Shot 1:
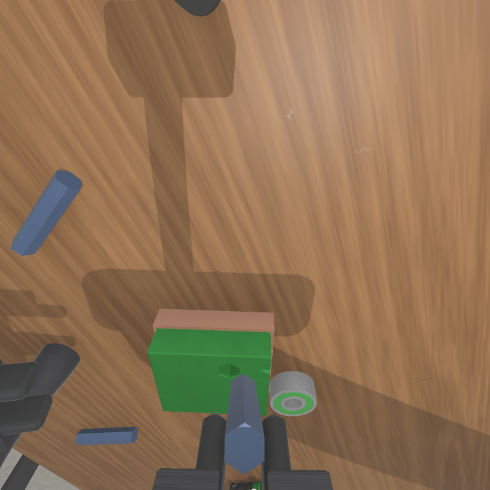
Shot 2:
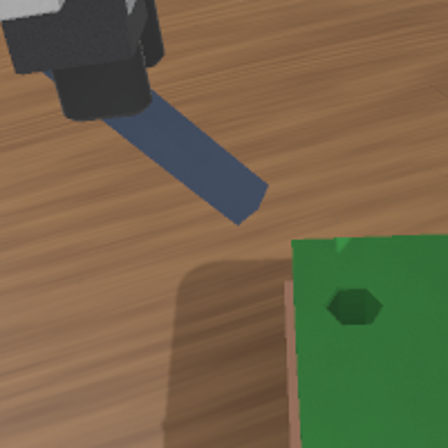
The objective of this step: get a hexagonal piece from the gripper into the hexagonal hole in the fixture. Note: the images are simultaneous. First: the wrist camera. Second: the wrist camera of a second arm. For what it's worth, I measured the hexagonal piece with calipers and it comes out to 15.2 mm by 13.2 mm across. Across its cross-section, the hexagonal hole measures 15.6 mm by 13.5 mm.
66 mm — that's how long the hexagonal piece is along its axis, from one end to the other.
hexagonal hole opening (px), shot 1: [229, 371]
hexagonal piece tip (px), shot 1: [243, 387]
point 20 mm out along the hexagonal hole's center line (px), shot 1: [226, 399]
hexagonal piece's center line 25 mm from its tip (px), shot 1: [243, 403]
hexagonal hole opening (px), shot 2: [355, 304]
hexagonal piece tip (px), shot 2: [248, 202]
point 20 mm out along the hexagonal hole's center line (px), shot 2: [357, 251]
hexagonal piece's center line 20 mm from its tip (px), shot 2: [191, 156]
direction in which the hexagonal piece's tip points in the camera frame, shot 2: [0.66, 0.57, 0.48]
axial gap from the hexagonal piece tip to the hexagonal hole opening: 28.4 mm
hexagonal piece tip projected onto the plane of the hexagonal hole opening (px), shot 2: [254, 279]
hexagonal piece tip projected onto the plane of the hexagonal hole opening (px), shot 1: [245, 345]
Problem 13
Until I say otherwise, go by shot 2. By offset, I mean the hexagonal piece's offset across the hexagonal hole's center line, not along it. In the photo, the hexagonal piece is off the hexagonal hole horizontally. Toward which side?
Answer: The left side
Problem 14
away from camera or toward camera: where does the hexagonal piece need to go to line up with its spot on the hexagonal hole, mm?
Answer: toward camera, 10.7 mm
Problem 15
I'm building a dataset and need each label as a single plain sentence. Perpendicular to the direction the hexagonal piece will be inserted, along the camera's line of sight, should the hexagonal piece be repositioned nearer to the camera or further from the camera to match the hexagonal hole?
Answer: It should be repositioned nearer to the camera.
